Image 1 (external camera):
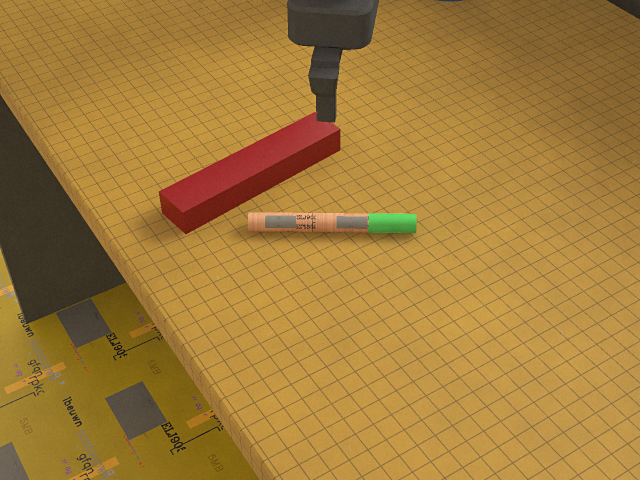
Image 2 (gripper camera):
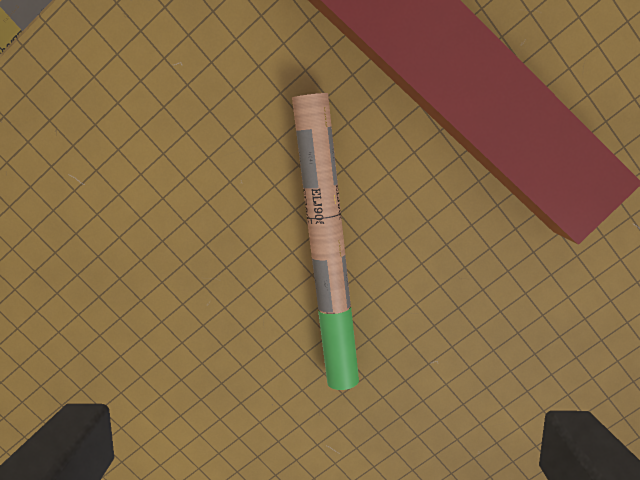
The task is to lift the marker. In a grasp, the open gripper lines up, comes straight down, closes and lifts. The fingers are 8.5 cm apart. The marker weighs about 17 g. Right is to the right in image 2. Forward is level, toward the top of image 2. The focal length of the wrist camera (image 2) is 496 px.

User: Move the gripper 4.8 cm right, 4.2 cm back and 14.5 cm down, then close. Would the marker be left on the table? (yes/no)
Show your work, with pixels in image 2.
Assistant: Open fingertips: [338, 331] and [509, 333]
Their height above the table: 0.4 cm
Way in: a finger hits the marker at [336, 328].
Answer: yes

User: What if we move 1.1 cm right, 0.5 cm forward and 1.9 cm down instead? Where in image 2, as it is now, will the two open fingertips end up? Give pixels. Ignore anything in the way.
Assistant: [193, 364] and [559, 369]
